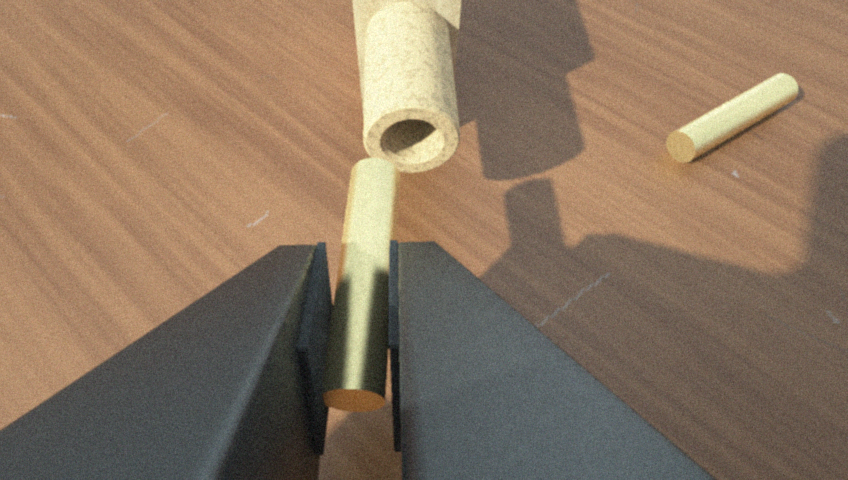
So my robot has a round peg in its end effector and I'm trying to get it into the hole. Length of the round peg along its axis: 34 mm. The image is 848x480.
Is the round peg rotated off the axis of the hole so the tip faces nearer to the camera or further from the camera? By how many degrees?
Further, 3°
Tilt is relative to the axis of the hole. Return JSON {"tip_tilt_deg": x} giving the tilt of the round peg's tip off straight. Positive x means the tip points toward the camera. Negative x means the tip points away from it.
{"tip_tilt_deg": -3}
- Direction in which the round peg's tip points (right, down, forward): [0.02, -0.81, 0.59]
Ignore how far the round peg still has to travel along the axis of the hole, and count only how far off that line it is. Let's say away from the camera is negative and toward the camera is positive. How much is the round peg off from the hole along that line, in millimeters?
+2.7 mm
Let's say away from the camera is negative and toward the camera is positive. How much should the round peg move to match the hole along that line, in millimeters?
-2.7 mm
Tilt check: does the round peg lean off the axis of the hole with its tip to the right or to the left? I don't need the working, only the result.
Right
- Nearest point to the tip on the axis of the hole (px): (414, 186)
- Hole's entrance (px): (412, 142)
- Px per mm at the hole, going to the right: 6.3
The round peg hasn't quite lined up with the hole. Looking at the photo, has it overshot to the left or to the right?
It has overshot to the left.
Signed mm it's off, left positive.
5.7 mm
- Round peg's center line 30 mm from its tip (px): (356, 368)
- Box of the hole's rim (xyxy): [384, 122, 439, 161]
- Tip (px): (375, 175)
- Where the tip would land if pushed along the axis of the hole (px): (375, 130)
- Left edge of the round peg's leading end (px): (351, 174)
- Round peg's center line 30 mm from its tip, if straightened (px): (375, 373)
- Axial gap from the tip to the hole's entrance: 8.9 mm
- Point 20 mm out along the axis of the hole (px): (417, 248)
